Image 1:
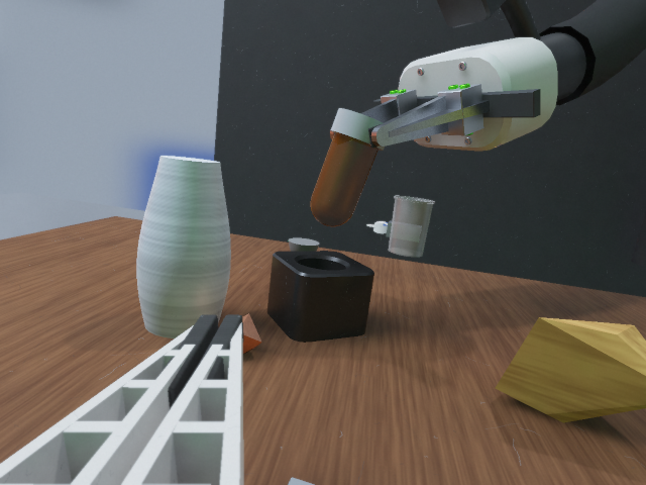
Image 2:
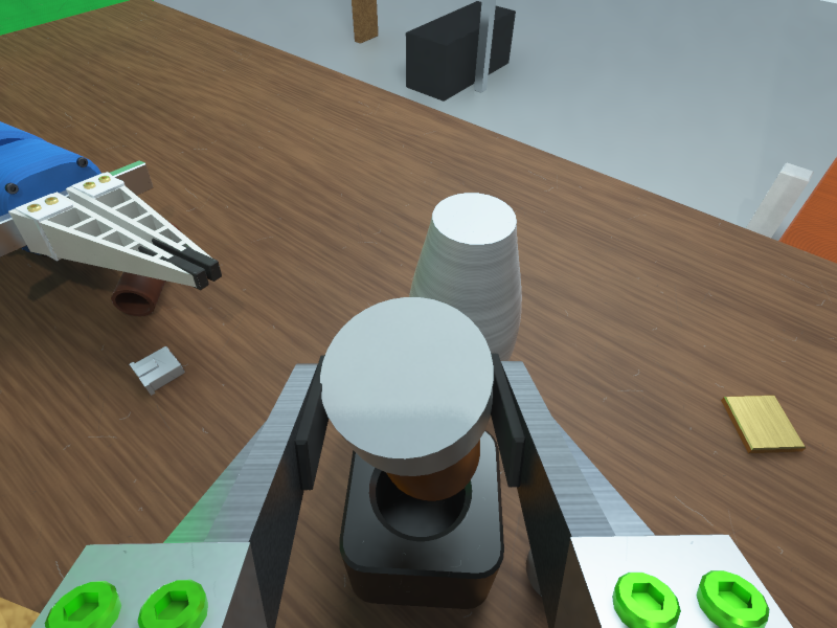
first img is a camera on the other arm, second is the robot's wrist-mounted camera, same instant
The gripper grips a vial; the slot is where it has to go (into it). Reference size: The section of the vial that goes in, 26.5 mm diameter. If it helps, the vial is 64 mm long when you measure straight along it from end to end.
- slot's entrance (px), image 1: [322, 261]
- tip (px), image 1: [325, 224]
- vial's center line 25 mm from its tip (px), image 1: [340, 185]
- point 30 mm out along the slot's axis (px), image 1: [328, 212]
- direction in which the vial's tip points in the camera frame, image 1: [-0.35, 0.92, 0.20]
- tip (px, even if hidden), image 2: [434, 460]
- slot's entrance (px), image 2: [420, 487]
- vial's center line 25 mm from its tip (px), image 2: [426, 435]
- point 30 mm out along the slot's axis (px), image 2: [421, 443]
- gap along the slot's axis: 21.7 mm
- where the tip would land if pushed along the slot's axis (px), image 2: [432, 491]
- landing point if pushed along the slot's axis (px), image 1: [320, 259]
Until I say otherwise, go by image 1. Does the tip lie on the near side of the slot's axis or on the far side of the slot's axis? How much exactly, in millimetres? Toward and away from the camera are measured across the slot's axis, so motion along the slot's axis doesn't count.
far side, 3.9 mm
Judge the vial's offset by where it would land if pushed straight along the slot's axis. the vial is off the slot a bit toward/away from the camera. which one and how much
away, 3.9 mm
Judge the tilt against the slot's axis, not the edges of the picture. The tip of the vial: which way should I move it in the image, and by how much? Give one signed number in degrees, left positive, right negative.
-13°
